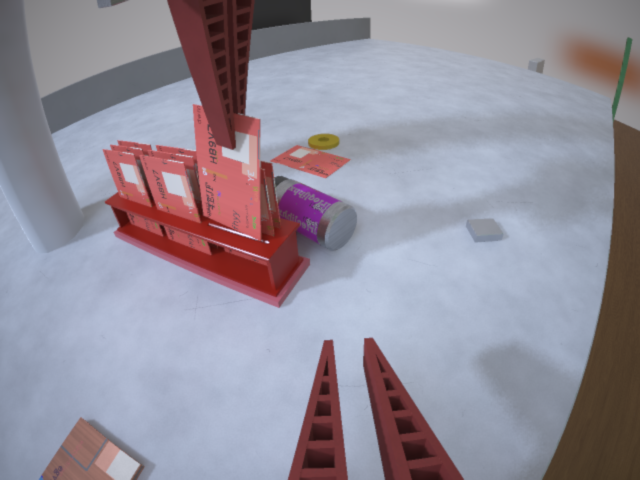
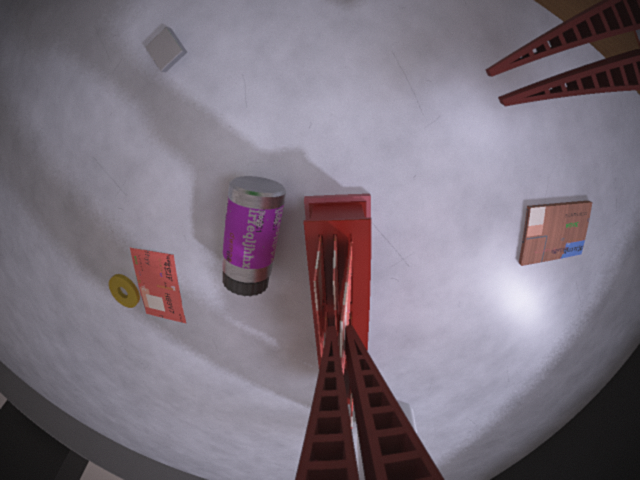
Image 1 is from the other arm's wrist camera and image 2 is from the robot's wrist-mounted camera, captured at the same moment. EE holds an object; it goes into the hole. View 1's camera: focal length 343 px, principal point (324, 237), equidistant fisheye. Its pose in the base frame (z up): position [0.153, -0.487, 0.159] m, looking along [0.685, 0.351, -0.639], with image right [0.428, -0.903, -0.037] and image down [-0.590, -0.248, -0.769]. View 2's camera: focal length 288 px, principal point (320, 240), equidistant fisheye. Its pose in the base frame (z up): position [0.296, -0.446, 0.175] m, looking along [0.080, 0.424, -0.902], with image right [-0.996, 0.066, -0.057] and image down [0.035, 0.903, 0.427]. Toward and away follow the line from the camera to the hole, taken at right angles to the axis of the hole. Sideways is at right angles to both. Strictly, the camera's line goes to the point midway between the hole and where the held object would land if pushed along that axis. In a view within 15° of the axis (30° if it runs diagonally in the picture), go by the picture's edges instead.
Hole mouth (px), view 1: (236, 233)
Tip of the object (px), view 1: (230, 227)
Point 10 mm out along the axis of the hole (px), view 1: (233, 222)
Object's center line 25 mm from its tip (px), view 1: (228, 197)
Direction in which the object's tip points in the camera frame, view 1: [-0.09, 0.78, 0.62]
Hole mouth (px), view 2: (350, 271)
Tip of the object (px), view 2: (350, 279)
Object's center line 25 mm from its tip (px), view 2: (348, 299)
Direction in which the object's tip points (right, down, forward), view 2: [0.14, -0.33, 0.93]
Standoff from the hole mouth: 3.9 mm
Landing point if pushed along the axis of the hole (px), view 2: (350, 276)
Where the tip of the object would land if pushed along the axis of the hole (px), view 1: (231, 231)
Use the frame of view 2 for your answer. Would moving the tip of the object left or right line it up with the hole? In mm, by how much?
0.3 mm right
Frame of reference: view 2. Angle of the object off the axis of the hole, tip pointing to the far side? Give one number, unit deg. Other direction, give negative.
6
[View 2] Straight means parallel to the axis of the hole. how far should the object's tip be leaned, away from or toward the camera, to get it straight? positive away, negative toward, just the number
-6°
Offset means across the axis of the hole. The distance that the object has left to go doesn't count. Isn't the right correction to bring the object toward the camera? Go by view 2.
Yes
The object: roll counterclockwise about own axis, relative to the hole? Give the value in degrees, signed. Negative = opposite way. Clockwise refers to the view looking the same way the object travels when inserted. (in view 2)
-2
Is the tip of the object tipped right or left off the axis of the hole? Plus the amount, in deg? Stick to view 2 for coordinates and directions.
4° right
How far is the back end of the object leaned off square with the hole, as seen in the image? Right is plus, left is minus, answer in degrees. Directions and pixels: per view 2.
-4°
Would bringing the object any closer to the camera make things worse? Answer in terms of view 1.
No
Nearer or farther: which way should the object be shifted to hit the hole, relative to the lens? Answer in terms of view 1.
Nearer
